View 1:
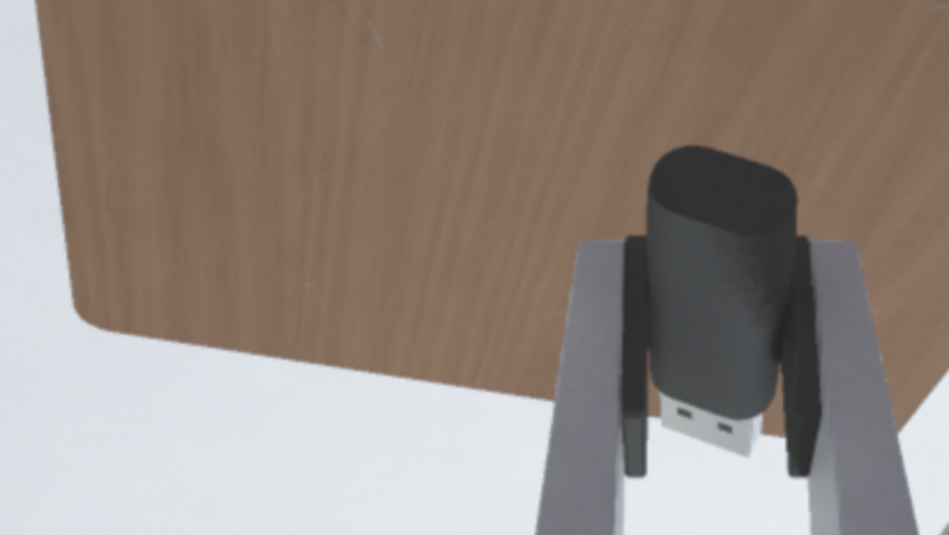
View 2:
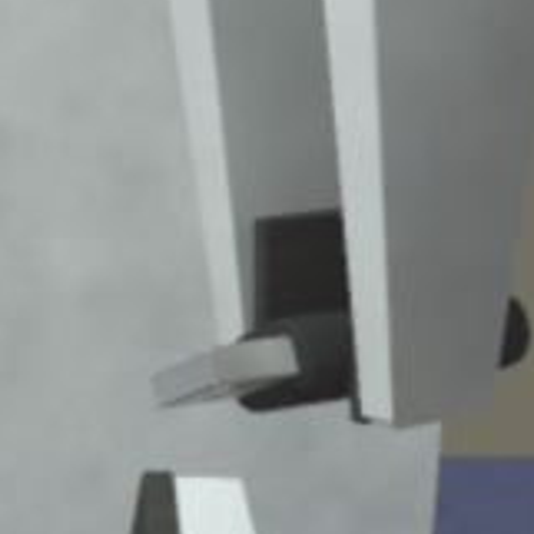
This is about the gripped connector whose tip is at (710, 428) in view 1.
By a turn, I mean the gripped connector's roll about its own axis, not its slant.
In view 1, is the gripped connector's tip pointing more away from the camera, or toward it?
Away
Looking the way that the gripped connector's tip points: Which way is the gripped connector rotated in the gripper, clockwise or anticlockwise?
Clockwise
